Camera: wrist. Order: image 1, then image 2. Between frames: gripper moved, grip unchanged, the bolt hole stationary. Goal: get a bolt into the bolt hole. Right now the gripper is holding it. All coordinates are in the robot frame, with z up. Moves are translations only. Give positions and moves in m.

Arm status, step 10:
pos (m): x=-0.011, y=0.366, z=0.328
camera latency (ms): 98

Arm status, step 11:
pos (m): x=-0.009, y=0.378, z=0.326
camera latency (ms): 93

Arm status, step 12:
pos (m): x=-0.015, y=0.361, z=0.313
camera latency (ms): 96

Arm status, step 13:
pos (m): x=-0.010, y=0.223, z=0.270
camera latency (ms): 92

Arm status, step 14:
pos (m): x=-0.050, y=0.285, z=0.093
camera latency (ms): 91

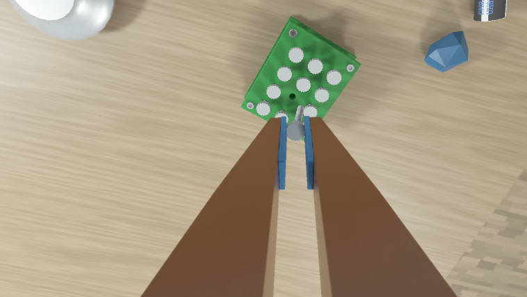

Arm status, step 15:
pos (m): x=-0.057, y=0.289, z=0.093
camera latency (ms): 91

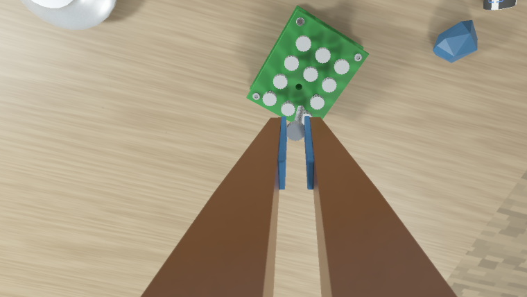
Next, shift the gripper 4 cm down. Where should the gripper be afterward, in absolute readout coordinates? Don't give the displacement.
x=-0.057, y=0.289, z=0.053

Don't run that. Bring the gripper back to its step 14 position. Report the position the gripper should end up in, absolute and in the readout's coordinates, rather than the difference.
x=-0.050, y=0.285, z=0.093
